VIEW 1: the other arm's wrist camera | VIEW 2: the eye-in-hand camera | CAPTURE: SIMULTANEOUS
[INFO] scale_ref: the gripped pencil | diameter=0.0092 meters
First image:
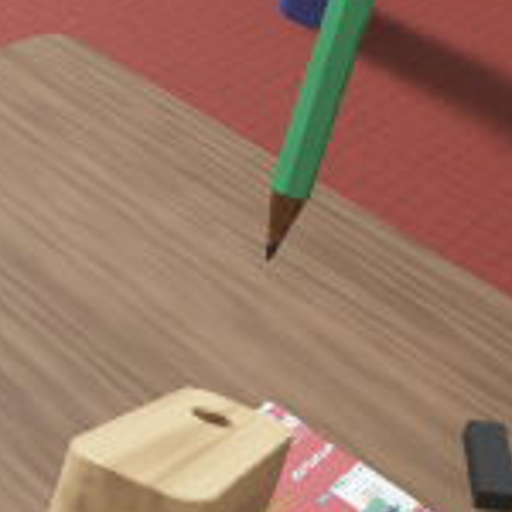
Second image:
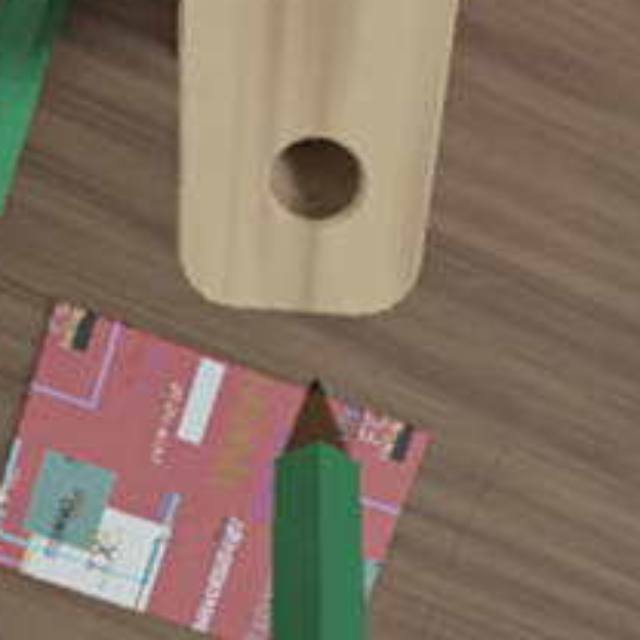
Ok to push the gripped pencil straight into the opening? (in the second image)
Yes. It's lined up and straight, so guide it straight in.
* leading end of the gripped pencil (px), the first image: [268, 259]
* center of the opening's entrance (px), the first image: [216, 417]
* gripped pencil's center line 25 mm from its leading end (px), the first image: [304, 147]
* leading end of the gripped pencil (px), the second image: [315, 381]
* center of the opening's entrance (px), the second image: [315, 182]
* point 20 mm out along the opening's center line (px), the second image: [314, 283]
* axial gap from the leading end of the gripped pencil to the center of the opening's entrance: 37.0 mm
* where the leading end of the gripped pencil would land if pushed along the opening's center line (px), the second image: [316, 182]
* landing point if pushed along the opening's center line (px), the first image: [216, 417]
